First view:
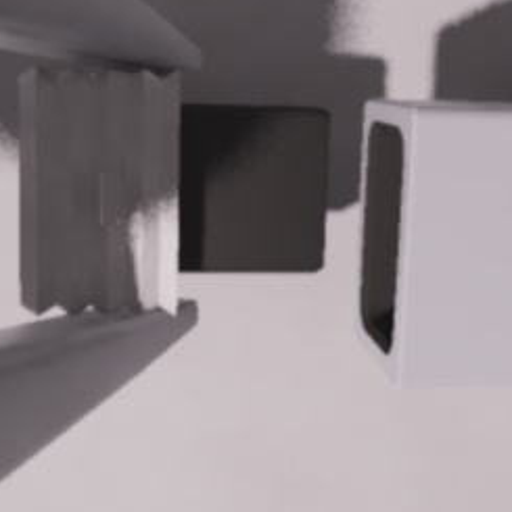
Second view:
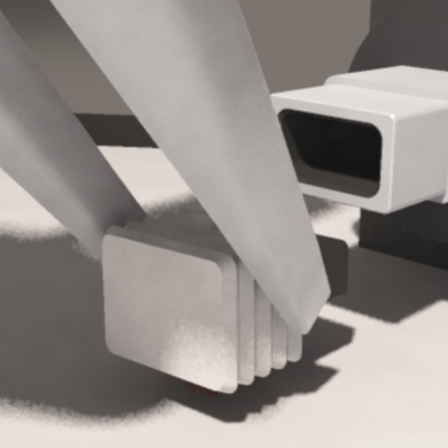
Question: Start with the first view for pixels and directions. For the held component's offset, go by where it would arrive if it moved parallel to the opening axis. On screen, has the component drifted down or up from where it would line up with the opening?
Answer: Up

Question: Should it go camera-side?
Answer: Yes.

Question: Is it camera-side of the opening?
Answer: No.
